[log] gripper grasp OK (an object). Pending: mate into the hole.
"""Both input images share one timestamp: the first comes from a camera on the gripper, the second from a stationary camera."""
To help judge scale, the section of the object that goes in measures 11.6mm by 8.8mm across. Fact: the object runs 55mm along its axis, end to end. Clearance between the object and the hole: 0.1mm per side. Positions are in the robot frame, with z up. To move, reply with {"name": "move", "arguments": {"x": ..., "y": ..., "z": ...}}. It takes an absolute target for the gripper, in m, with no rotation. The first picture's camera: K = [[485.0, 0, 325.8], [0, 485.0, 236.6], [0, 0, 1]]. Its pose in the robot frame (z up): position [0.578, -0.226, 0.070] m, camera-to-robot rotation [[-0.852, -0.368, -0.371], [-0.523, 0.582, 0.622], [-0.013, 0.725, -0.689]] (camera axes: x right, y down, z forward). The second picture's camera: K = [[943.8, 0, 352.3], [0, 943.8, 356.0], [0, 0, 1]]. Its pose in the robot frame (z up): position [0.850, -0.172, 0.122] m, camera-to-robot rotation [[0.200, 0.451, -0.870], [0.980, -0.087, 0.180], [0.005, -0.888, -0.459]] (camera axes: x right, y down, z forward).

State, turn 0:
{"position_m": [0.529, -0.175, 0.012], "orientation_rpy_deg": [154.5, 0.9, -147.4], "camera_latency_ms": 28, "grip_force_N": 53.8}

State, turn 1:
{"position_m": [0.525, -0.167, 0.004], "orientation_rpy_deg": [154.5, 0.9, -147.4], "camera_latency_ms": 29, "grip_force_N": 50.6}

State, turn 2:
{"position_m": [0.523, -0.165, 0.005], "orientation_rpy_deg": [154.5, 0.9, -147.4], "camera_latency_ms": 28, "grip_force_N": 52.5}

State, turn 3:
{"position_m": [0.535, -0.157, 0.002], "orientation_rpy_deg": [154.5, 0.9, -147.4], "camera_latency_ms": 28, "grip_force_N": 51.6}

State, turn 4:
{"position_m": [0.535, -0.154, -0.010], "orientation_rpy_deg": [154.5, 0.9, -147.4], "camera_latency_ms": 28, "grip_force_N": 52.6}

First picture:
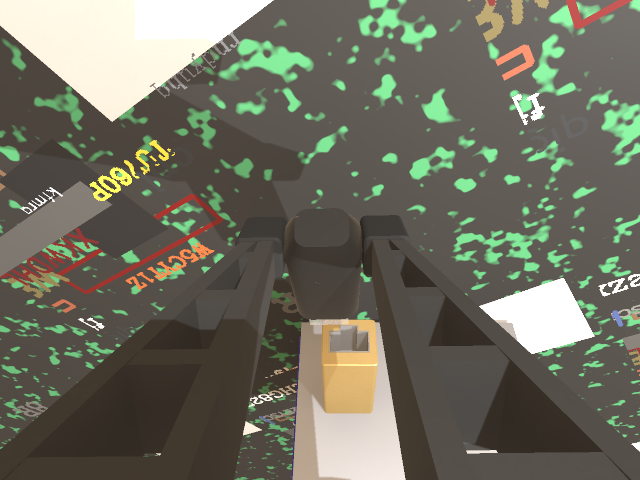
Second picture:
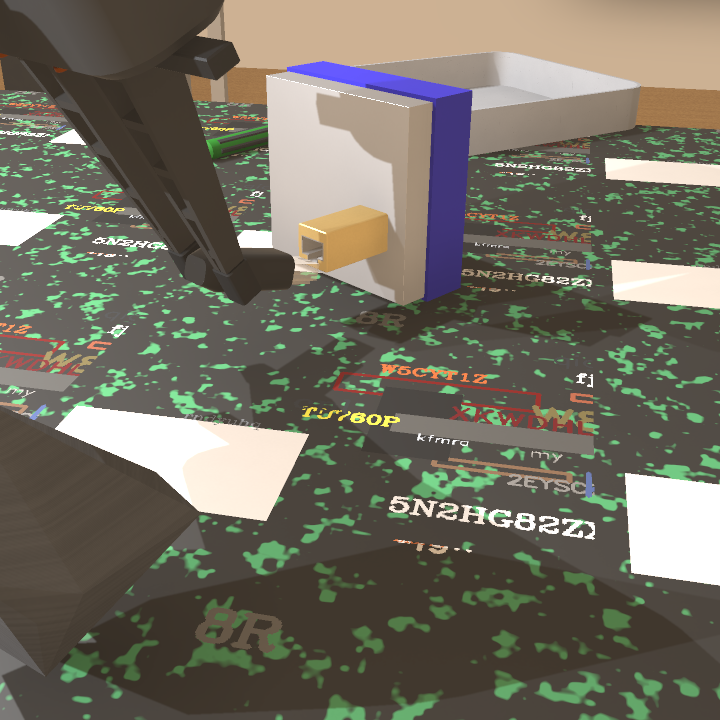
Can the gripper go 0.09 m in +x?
{"name": "move", "arguments": {"x": 0.625, "y": -0.154, "z": -0.010}}
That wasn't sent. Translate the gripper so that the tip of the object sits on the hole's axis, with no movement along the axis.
{"name": "move", "arguments": {"x": 0.530, "y": -0.157, "z": -0.005}}
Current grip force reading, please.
52.6 N
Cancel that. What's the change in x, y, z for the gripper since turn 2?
[0.012, 0.011, -0.015]
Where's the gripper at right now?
[0.535, -0.154, -0.010]
